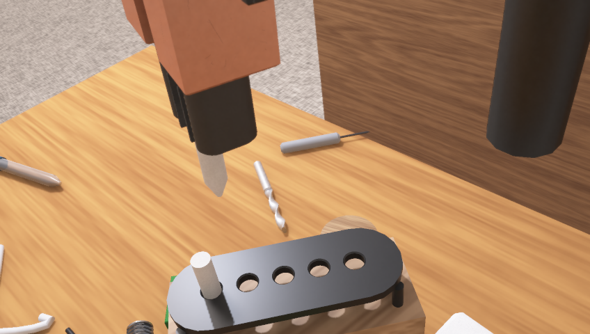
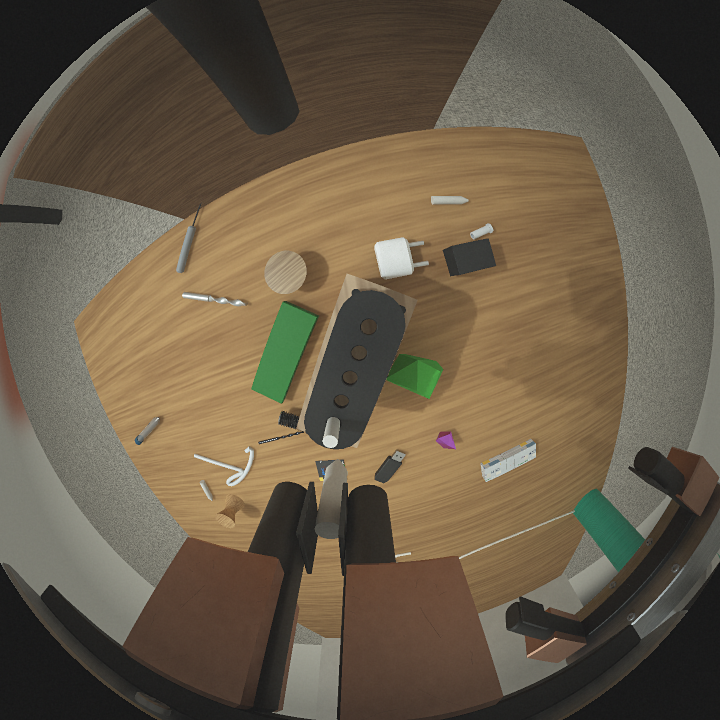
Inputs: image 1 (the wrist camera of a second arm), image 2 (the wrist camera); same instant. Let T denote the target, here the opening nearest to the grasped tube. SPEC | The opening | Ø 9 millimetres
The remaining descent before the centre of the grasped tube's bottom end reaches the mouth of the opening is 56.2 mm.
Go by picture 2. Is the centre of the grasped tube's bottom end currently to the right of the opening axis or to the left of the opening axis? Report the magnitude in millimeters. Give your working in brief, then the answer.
Leading end at [337, 461], opening at [341, 402]
Gap along the axis ≈ 56.2 mm
Pushed straight in, it lands at [344, 404]
Its miss has a component of 3.8 px to the right
Scale that way ≈ 1.65 px/mm
Offset = 3.8 / 1.65 = 2.3 mm
Answer: 2.3 mm right
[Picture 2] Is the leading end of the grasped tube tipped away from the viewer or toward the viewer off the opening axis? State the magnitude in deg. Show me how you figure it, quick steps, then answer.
Leading end at [337, 461]
30 mm back along its center line: [331, 513]
If it were straight, that would be at [331, 515]
The difference has a component of 2.7 px toward the viewer
At about 1.92 px/mm, that's 2.7 / 1.92 = 1.4 mm
Its tail end leans asin(1.4 / 30) = 3° that way, so its leading end points away from the viewer
Answer: 3° away
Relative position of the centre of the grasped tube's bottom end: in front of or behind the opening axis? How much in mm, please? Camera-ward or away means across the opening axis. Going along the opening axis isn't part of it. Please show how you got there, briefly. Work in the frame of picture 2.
Picture 2: leading end at [337, 461], opening at [341, 402]
Picture 1: leading end at [219, 195], opening at [247, 282]
Let g be the gap along the axis, d the offset away from picture 2's camera, and s the offset to the right in picture 2
s ≈ 2.3 mm
In picture 2 it looks 24.6 mm out along the axis: 0.42 g + 0.91 d - 0.02 s = 24.6
In picture 1 it looks 32.9 mm out along the axis: 0.62 g - 0.05 d - 0.78 s = 32.9
Solving: g = 56.1 mm, d = 1.2 mm
Answer: 1.2 mm behind
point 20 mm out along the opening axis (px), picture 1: [239, 253]
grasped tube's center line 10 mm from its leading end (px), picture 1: [214, 174]
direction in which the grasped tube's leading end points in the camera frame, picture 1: [0.07, 0.77, 0.64]
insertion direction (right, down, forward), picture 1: [0.12, 0.75, 0.65]
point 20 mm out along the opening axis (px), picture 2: [338, 417]
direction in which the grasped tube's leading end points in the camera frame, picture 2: [0.00, -0.22, 0.98]
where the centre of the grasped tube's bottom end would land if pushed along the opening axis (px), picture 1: [246, 287]
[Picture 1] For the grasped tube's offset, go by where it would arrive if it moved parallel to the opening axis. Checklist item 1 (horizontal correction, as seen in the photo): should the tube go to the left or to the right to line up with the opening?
Right
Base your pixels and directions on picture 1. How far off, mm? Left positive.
1.0 mm
